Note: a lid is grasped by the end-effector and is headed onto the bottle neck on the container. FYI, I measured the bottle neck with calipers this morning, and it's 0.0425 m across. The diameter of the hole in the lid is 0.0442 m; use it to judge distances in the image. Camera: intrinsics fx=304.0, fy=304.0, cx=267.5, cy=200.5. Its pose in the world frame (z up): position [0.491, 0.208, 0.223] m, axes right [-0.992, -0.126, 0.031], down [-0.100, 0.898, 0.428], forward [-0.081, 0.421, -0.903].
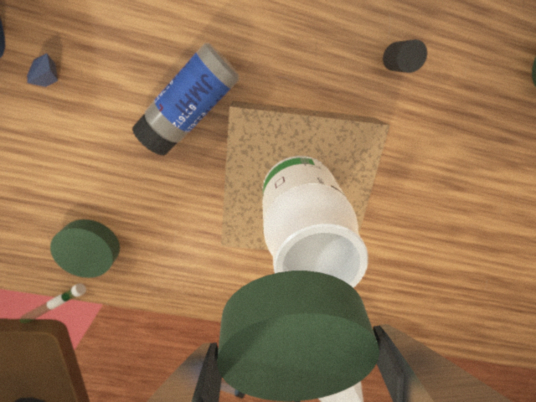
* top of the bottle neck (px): [321, 266]
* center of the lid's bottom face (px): [292, 319]
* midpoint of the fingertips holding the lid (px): [296, 348]
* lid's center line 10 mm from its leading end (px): [296, 347]
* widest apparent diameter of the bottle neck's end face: 92 px
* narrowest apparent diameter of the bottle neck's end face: 73 px
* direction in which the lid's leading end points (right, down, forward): [-0.04, -0.55, 0.83]

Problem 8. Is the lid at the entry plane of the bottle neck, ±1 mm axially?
no
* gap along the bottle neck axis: 34 mm
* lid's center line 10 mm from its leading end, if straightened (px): [296, 344]
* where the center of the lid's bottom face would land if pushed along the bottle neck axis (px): [284, 260]

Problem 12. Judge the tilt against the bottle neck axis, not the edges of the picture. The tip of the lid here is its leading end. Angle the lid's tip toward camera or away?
away

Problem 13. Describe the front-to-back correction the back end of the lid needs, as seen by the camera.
Leaning toward the camera

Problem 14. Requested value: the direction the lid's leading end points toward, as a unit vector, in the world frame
[0.02, -0.14, -0.99]

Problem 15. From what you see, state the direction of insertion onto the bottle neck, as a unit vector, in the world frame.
[0.00, 0.00, -1.00]

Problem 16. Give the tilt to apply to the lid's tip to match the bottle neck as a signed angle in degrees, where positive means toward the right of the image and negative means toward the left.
-2°

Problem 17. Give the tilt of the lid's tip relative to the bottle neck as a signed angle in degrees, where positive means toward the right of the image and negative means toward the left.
+2°

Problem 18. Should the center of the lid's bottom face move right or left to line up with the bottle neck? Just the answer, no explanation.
right

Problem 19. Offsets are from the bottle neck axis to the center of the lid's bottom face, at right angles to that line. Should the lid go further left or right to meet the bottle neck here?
right

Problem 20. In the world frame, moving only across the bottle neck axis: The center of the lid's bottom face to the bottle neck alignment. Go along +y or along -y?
+y

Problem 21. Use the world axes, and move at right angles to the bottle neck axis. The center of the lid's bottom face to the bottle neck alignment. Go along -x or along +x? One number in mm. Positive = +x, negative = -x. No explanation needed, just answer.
-17

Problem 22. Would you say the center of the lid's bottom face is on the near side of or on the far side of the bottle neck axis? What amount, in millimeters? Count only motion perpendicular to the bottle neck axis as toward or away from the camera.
near side, 7 mm
